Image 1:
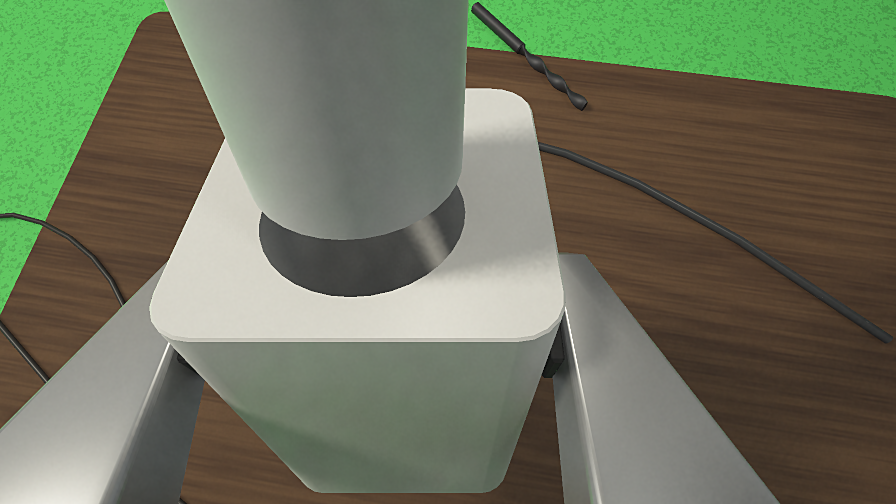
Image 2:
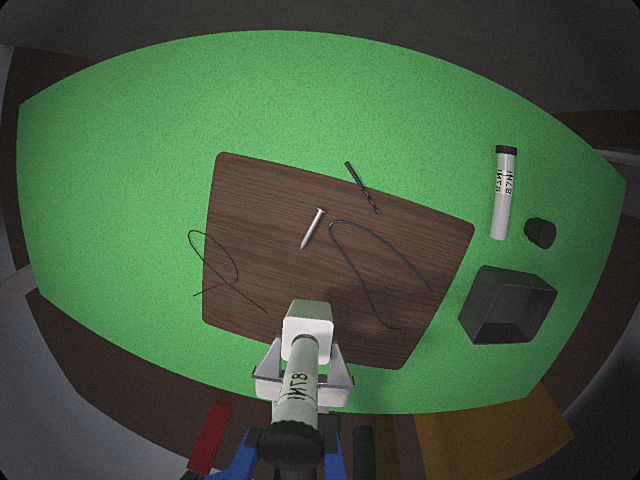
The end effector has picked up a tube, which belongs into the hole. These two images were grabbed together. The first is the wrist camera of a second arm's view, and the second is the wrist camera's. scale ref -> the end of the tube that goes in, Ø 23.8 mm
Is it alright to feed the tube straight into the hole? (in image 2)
Yes. It's lined up and straight, so guide it straight in.

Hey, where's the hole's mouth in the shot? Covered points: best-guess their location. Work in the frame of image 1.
(363, 211)

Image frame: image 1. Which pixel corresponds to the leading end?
(358, 165)

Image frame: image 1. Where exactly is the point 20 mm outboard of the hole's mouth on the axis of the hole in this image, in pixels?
(333, 62)

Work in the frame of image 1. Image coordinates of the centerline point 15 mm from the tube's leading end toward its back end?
(334, 37)

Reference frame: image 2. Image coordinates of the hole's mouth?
(305, 346)

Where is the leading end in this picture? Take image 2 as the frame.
(305, 349)

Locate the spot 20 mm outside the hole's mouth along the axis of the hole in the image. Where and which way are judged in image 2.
(303, 355)

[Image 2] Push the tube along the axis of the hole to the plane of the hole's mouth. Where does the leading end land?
(305, 346)

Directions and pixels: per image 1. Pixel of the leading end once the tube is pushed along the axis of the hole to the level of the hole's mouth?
(366, 210)
